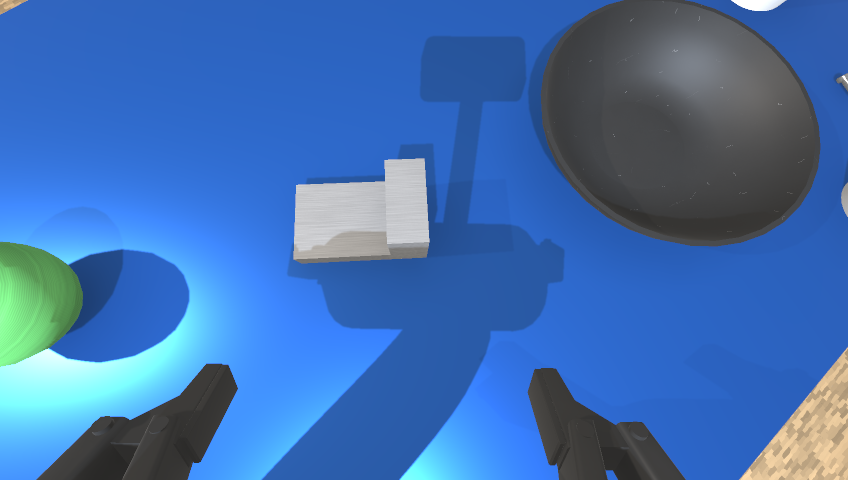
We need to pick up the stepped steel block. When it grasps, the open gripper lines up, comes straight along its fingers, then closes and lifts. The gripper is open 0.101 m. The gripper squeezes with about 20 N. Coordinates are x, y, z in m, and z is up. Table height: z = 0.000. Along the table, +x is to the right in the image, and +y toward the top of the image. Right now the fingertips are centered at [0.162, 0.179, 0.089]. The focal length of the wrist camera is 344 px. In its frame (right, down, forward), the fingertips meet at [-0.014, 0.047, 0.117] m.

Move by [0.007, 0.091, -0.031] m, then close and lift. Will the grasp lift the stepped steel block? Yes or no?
No
